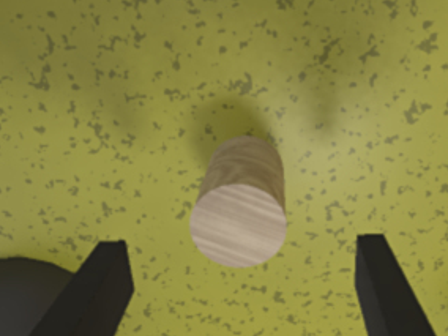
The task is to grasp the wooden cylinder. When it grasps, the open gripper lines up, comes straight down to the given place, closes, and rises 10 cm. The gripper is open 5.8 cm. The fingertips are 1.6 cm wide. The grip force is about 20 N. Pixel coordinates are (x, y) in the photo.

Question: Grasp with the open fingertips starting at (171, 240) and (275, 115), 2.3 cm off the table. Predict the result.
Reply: It's held firmly, and lifts cleanly.
